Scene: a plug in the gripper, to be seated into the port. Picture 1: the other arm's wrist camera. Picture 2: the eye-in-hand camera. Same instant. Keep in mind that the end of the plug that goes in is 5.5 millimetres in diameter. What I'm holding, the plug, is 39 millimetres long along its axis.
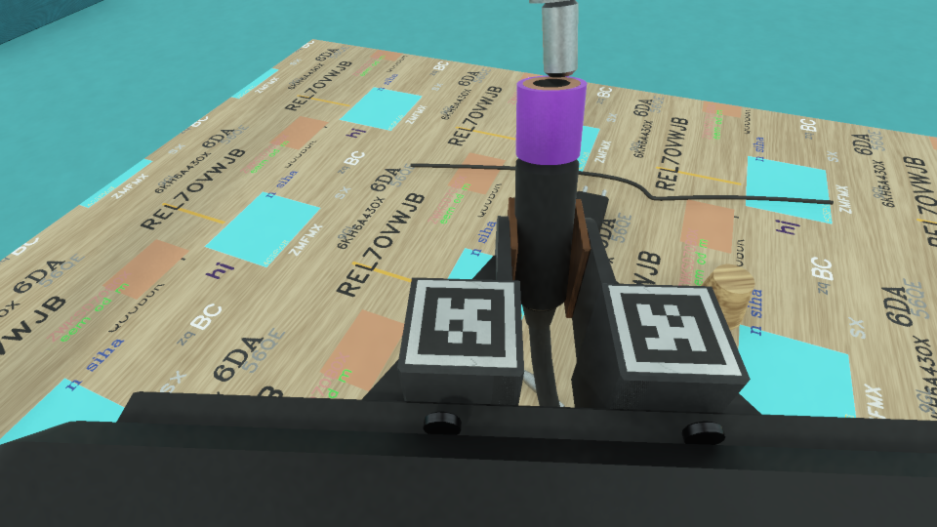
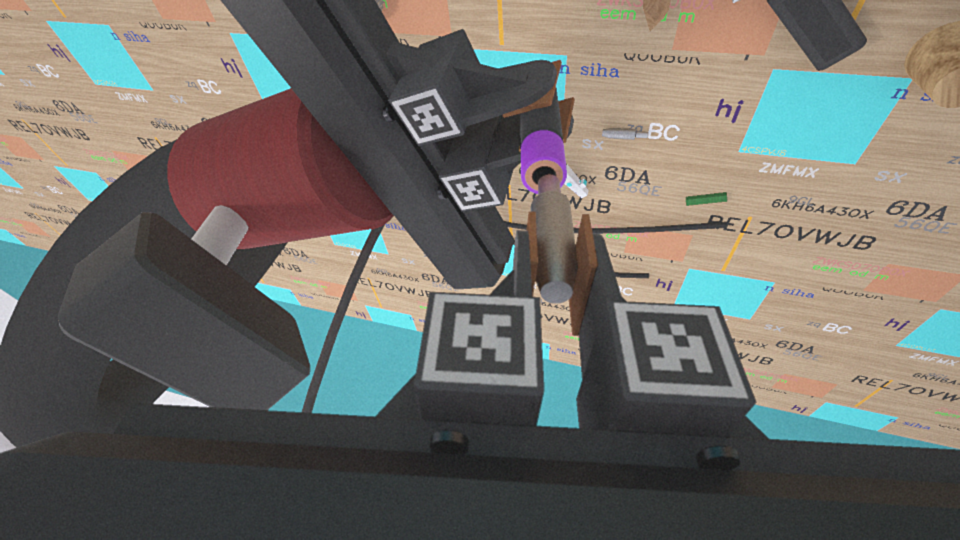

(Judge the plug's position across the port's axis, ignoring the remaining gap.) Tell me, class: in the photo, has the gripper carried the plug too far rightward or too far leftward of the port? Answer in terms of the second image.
It has carried it too far rightward.
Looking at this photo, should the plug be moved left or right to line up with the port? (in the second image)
It should be moved left.
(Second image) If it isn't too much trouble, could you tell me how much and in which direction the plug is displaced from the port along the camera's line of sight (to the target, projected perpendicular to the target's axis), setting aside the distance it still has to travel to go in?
1.3 mm away from the camera
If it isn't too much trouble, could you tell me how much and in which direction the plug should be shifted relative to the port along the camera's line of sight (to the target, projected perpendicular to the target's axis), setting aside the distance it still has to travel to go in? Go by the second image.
1.3 mm toward the camera
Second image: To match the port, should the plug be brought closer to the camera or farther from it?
Closer
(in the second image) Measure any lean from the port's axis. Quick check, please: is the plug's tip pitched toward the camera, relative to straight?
No
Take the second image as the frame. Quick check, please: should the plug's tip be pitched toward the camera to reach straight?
Yes
